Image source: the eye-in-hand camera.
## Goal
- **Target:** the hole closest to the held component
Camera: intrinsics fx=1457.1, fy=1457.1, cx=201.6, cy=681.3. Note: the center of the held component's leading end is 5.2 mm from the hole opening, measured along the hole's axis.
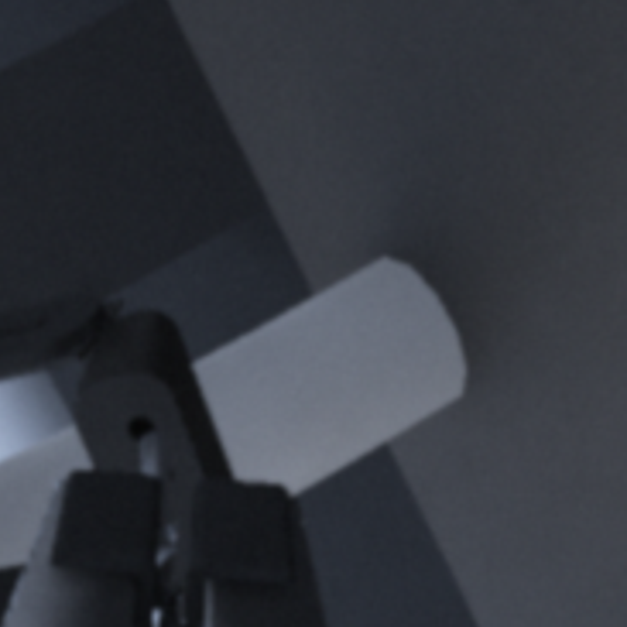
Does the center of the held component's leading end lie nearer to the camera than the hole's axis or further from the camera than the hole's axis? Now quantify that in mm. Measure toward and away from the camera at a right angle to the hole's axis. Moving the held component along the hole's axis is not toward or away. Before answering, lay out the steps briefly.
Leading end at [153, 443], hole at [141, 428]
Gap along the axis ≈ 5.2 mm
Pushed straight in, it lands at [154, 425]
Its miss has a component of 4.7 px nearer to the camera
Scale that way ≈ 7.5 px/mm
Offset = 4.7 / 7.5 = 0.6 mm
=> 0.6 mm nearer
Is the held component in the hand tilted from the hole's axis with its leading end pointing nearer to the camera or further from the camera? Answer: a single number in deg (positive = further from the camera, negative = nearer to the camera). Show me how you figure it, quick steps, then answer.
Leading end at [153, 443]
30 mm back along its center line: [165, 566]
If it were straight, that would be at [140, 563]
The difference has a component of 0.7 px further from the camera
At about 8.46 px/mm, that's 0.7 / 8.46 = 0.1 mm
Its back end leans asin(0.1 / 30) = 0° that way
=> 0
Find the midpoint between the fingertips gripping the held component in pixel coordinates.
[172, 570]
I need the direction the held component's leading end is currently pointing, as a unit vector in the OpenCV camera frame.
[-0.07, -0.56, 0.82]
